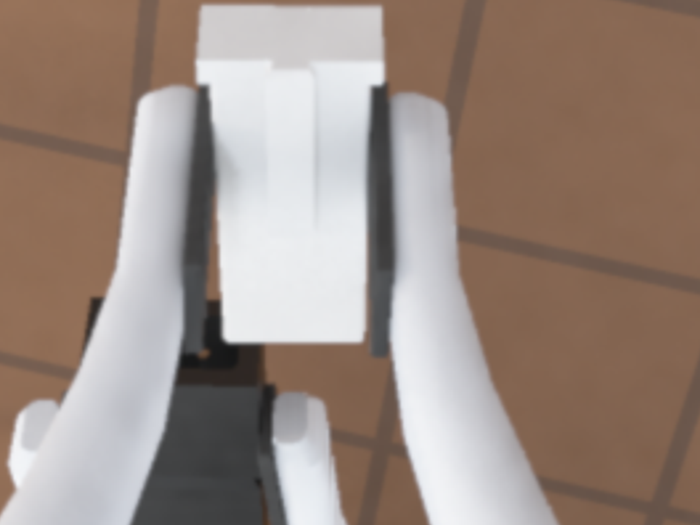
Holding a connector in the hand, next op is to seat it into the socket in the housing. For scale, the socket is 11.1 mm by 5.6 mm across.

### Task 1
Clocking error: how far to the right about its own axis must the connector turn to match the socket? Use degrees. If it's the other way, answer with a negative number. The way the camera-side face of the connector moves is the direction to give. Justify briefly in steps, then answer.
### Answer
Across its leading end, its midline runs from [225, 318] to [363, 319]
Matched to the socket, that would run from [225, 317] to [363, 320]
So it's rolled about 1° to the right
Final answer: -1
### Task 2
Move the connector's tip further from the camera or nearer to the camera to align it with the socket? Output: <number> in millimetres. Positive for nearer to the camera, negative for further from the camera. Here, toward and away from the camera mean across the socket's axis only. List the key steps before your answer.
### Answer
Leading end at [294, 318], socket at [172, 341]
Gap along the axis ≈ 9.7 mm
Pushed straight in, it lands at [295, 397]
Its miss has a component of 63.0 px nearer to the camera
Scale that way ≈ 9.78 px/mm
Offset = 63.0 / 9.78 = 6.4 mm
Final answer: -6.4
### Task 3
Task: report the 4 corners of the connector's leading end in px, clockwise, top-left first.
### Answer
[227, 293], [363, 294], [363, 344], [224, 344]
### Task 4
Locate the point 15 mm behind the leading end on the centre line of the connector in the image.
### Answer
[292, 182]
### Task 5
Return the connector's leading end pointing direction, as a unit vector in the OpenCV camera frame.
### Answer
[-0.01, 0.72, 0.69]
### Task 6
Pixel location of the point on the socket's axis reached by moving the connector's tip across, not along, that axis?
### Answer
[165, 262]
